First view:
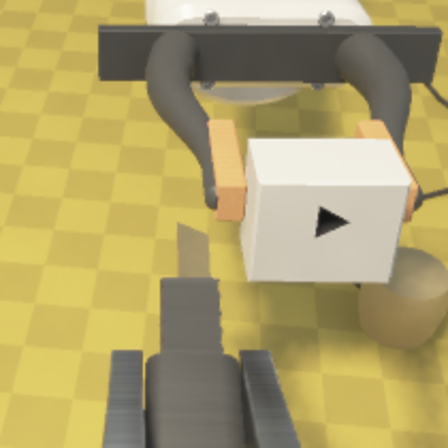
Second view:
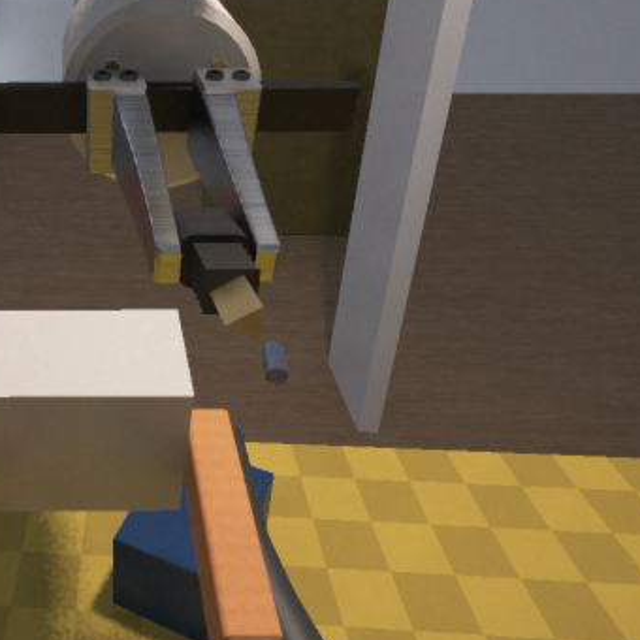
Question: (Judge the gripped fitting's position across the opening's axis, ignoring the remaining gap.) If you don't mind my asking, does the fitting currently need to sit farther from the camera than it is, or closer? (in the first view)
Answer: farther

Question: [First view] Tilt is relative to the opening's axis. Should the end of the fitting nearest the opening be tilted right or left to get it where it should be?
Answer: left

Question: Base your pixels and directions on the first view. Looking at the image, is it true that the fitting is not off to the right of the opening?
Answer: Yes

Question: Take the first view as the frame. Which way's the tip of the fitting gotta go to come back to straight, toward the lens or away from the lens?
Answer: Away

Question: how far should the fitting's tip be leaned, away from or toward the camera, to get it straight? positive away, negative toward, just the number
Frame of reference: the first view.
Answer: +14°

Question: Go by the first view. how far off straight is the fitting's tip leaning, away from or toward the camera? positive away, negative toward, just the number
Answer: -14°
